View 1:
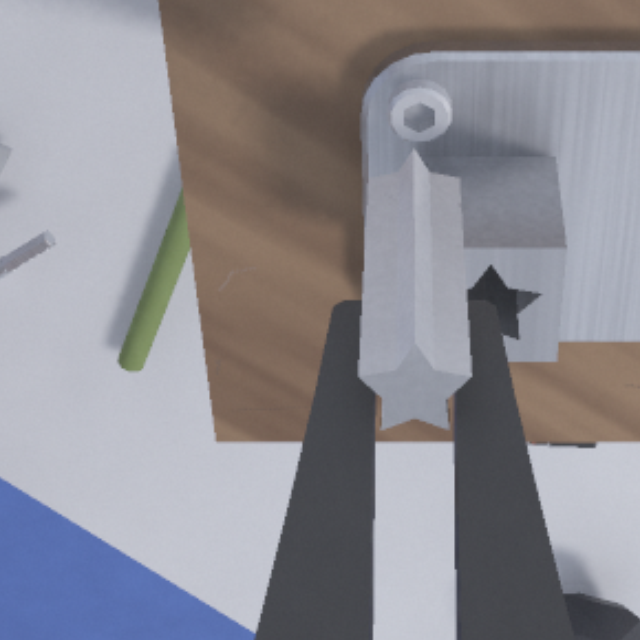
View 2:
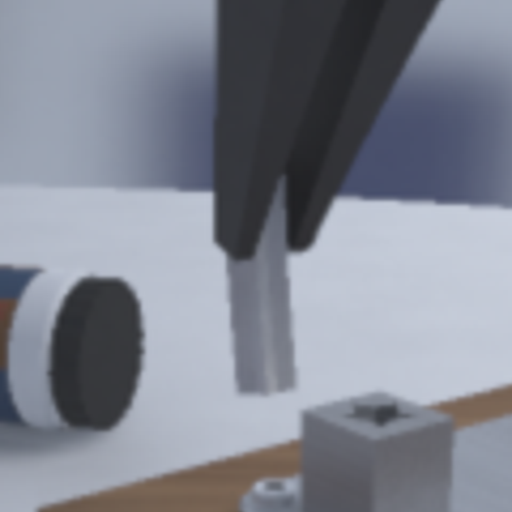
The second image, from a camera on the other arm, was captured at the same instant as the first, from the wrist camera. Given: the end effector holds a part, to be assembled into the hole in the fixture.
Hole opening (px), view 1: (489,306)
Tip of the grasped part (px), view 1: (413,191)
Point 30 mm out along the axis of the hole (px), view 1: (503,561)
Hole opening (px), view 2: (377,413)
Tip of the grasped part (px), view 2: (266,390)
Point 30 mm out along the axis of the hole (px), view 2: (388,172)
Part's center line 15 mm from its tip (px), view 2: (257,273)
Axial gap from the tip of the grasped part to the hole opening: 0.8 mm
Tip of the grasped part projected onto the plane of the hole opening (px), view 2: (266,396)
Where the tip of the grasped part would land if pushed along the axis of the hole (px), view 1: (413,185)
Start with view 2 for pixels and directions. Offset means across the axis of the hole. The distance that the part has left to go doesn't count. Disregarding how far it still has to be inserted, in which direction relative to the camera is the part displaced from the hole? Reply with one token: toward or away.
away
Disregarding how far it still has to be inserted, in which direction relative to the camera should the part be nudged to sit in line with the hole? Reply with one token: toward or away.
toward
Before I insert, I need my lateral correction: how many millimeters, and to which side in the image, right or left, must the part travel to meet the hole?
14.1 mm, right
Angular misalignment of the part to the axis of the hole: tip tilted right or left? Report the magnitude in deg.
Right, 6°
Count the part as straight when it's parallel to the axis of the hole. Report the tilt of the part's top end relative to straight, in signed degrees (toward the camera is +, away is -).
-7°
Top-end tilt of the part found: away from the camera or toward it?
The top end is tilted 7° away from the camera.
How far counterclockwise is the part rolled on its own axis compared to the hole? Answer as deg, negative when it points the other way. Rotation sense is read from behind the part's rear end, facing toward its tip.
0
